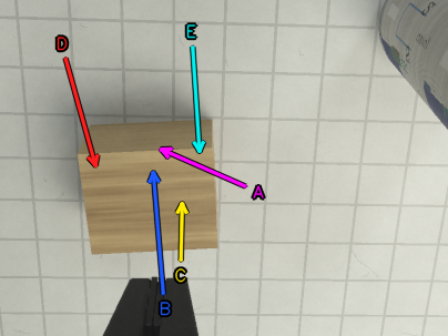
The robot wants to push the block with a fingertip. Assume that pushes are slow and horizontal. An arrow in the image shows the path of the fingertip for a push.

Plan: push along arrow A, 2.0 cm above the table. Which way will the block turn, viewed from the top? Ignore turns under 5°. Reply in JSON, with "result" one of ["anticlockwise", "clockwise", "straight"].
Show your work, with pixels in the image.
The push goes from [244, 186] to [161, 149].
In the image, it goes mostly left.
The center of mass is at [153, 185].
The push's line passes above the center of mass.
Pushing left, above the center of mass, turns it counterclockwise.
Answer: {"result": "anticlockwise"}
